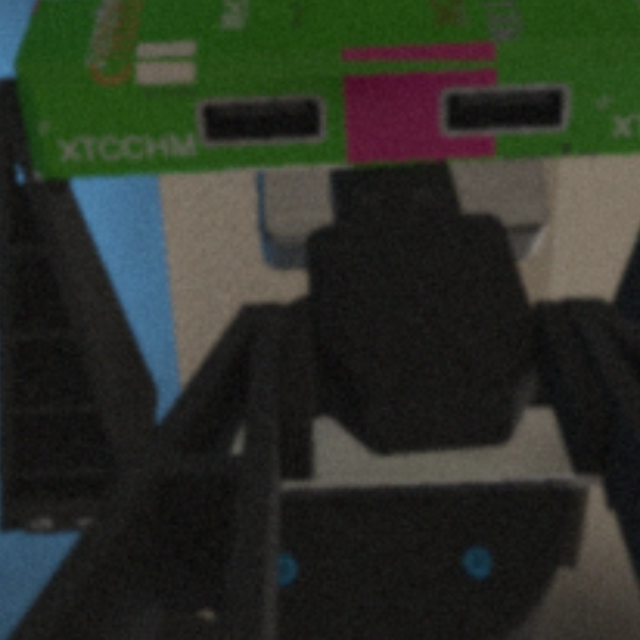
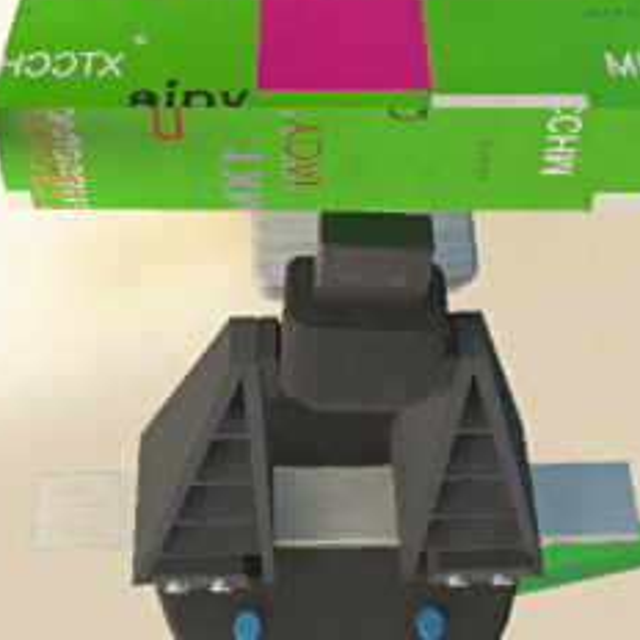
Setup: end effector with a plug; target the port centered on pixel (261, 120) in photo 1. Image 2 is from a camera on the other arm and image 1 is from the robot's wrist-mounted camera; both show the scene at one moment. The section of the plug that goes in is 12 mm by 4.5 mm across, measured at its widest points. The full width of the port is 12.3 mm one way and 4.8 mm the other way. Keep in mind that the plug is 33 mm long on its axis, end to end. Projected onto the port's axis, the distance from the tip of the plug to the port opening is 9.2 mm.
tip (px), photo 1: (388, 181)
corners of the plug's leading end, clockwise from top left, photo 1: (328, 167), (448, 158), (448, 195), (329, 204)
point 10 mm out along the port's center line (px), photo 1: (258, 179)
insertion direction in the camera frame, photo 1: [0.00, -0.49, 0.87]
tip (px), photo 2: (377, 228)
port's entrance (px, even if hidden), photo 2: (505, 157)
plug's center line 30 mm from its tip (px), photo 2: (353, 375)
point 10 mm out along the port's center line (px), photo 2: (497, 220)
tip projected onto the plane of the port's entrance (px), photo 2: (379, 170)
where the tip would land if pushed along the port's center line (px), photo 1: (383, 128)
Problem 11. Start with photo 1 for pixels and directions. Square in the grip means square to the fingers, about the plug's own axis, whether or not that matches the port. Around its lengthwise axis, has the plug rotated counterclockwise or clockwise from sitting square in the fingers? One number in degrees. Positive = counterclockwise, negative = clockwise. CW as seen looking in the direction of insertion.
2
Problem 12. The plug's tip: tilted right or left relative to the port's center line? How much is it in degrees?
left, 4°
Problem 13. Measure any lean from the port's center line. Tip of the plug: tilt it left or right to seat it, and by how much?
Right by 4°
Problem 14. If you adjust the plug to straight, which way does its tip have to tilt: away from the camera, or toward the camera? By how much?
Toward the camera, 3 degrees
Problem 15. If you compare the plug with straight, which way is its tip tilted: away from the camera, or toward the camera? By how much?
Away from the camera, 3 degrees
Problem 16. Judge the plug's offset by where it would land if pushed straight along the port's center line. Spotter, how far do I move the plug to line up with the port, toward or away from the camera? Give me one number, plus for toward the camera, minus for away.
+1.4 mm
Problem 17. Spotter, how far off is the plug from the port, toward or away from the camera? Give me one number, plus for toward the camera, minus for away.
-1.4 mm
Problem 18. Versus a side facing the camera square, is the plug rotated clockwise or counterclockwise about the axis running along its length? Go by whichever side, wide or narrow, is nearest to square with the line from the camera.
clockwise
